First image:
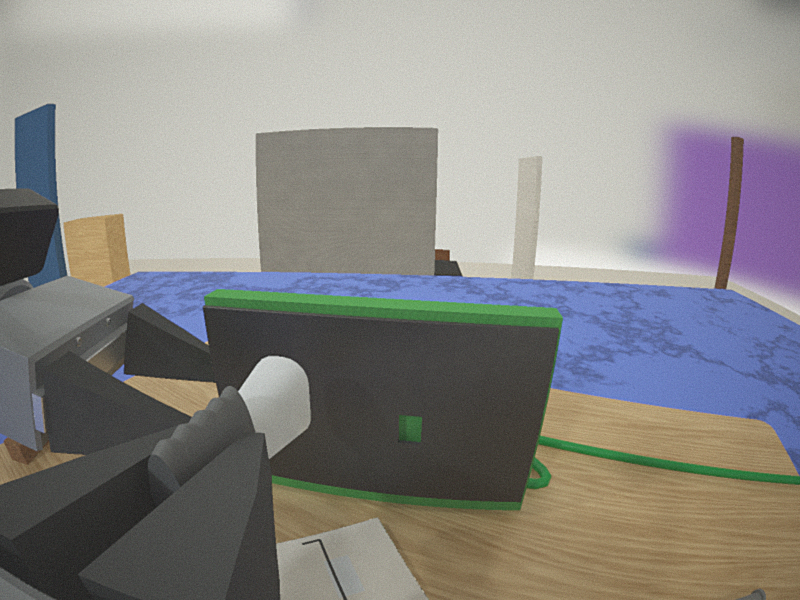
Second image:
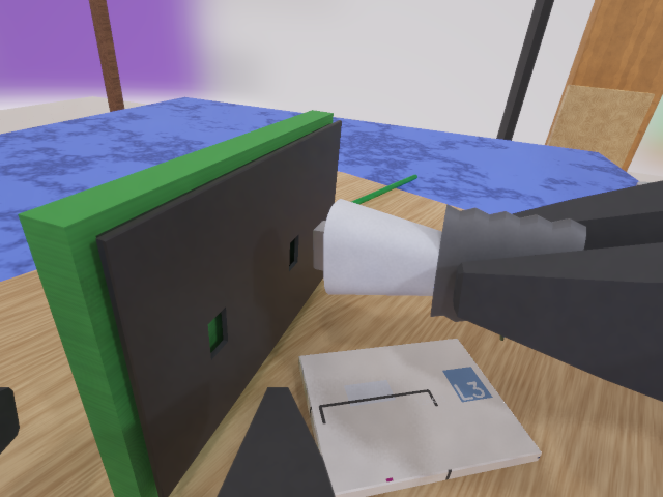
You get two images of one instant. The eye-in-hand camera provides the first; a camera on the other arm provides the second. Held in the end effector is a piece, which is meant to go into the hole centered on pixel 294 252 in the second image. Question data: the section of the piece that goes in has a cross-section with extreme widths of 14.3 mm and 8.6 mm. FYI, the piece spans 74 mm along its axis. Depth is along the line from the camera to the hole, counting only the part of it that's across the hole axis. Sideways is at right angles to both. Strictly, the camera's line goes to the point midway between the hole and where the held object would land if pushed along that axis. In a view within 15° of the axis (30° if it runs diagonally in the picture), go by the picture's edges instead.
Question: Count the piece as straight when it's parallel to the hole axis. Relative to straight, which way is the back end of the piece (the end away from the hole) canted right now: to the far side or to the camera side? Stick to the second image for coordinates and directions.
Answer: Camera side

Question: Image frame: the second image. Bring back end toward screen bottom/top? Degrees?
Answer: Toward screen bottom, 4°

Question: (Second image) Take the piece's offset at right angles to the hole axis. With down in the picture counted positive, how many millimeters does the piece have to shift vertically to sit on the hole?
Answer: 5.6 mm

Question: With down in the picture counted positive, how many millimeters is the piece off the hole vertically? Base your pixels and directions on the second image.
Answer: -5.6 mm

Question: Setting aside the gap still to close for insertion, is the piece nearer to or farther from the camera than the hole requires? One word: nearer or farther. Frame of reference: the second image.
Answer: nearer

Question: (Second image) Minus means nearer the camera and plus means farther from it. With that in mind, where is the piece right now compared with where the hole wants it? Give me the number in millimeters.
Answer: -54.9 mm

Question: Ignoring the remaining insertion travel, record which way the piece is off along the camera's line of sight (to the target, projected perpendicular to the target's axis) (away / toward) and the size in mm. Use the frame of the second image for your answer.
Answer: Toward, 54.9 mm
